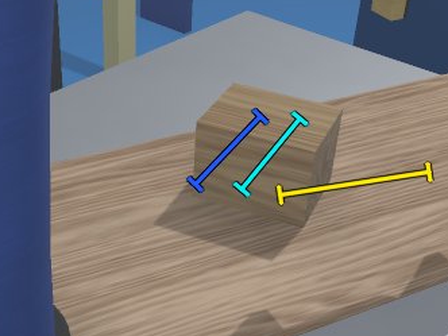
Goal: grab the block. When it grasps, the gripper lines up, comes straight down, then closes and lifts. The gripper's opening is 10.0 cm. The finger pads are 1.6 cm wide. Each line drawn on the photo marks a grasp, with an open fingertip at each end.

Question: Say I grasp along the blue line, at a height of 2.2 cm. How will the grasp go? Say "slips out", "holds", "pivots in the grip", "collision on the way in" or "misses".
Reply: holds
